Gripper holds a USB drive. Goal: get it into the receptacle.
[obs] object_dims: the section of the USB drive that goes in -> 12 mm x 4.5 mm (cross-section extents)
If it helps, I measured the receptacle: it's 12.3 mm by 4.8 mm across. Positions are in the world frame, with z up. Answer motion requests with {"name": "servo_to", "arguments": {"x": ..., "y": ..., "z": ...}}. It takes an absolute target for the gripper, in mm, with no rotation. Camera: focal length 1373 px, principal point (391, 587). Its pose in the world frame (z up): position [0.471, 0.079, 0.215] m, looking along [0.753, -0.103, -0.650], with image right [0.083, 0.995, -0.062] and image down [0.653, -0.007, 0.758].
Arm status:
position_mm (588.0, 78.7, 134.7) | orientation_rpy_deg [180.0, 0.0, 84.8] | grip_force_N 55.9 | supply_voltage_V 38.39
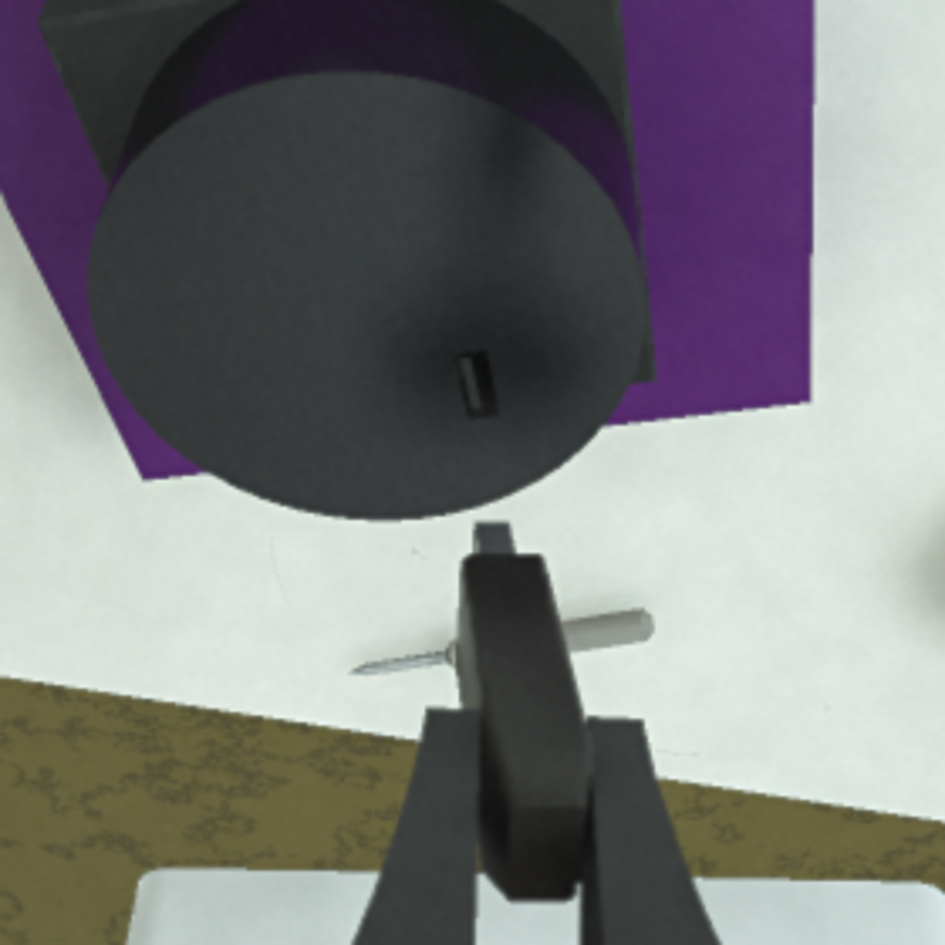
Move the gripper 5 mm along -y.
{"name": "servo_to", "arguments": {"x": 588.0, "y": 73.7, "z": 134.7}}
